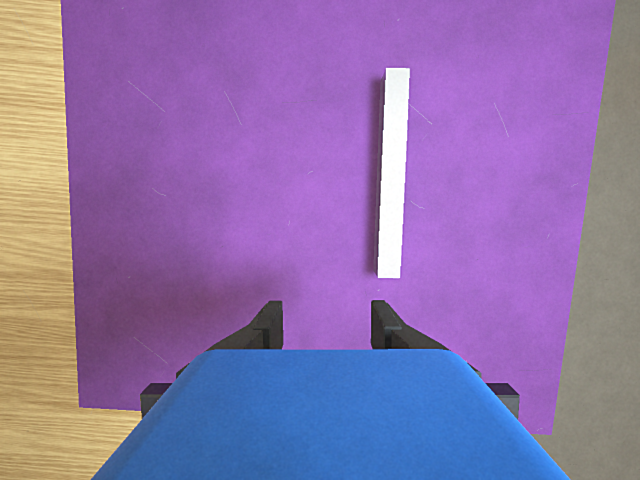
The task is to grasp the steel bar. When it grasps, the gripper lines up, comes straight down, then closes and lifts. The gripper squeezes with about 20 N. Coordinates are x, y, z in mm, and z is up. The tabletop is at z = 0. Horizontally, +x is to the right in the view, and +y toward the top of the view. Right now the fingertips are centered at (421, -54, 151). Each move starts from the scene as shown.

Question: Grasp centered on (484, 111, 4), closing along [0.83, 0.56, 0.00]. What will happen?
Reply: A finger hits the steel bar on the way in.

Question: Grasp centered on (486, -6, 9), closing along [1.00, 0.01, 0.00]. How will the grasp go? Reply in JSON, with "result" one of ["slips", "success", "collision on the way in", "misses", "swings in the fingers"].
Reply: {"result": "success"}

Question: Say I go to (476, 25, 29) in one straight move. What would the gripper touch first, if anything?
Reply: Nothing

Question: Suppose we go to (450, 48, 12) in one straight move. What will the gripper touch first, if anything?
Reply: The steel bar

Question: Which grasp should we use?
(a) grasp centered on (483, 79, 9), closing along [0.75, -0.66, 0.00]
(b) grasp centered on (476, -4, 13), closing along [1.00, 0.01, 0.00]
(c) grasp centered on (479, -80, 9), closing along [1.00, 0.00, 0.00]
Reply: (b)

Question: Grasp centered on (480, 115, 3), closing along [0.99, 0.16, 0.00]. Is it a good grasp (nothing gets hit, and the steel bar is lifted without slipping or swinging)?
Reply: No

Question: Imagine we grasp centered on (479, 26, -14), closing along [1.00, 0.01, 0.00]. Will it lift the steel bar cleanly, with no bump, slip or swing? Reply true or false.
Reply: false

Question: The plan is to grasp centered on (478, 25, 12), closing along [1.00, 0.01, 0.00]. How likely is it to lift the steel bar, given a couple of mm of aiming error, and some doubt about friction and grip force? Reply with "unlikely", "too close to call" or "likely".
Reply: likely

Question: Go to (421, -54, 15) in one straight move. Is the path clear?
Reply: Yes

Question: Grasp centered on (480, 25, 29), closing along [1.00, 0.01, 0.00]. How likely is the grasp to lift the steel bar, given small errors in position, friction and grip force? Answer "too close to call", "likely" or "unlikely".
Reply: unlikely

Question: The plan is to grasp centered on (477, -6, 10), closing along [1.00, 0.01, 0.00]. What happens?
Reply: It's held firmly, and lifts cleanly.

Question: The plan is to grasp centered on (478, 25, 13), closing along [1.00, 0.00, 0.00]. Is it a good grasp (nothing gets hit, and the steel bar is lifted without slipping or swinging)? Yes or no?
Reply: Yes
